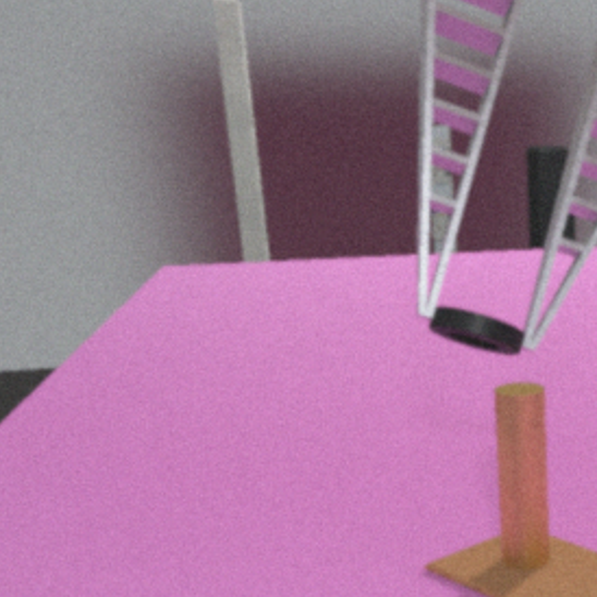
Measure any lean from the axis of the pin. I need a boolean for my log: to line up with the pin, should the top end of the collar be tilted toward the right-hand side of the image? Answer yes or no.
no

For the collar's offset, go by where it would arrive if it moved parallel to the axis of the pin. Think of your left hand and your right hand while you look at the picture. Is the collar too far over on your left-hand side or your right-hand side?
It's too far over on the left-hand side.

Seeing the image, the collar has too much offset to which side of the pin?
The left

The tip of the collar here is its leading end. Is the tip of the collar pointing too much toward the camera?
Yes

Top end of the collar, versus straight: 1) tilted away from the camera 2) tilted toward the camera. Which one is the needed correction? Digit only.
2

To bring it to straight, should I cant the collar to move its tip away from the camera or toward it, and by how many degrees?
Tip away from the camera, 22°
